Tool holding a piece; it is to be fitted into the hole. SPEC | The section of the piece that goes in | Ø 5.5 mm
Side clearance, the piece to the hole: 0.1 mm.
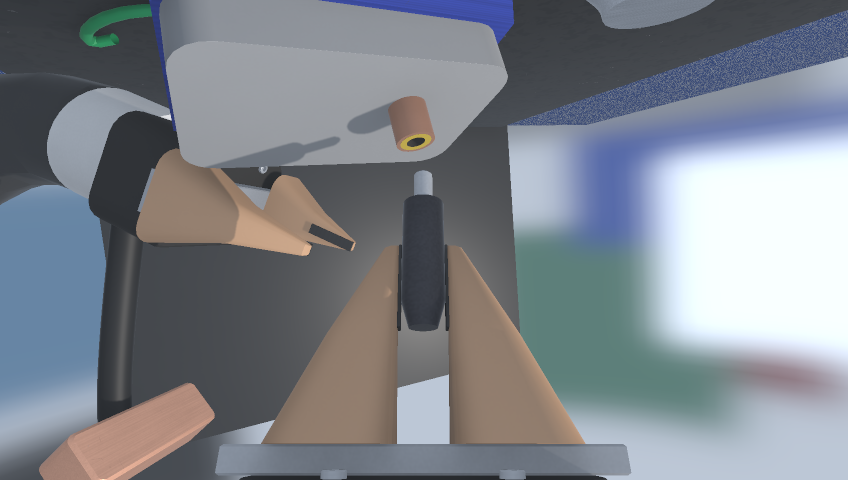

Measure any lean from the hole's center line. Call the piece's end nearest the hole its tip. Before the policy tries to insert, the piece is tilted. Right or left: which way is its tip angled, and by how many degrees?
Right, 12 degrees
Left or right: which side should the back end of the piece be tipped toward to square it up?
Right
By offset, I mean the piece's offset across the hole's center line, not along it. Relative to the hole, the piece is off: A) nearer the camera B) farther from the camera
B
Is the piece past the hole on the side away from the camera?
Yes
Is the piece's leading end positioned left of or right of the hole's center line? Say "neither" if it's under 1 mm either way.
neither
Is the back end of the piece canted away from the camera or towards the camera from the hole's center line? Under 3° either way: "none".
towards
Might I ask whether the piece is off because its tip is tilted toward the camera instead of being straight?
No
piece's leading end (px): (423, 173)
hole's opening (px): (415, 142)
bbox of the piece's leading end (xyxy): [416, 169, 429, 177]
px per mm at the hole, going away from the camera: 1.5
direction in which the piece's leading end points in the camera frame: [0.00, -0.90, 0.43]
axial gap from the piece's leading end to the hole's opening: 9.5 mm
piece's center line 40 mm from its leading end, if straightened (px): (456, 301)
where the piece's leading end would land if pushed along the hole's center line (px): (415, 145)
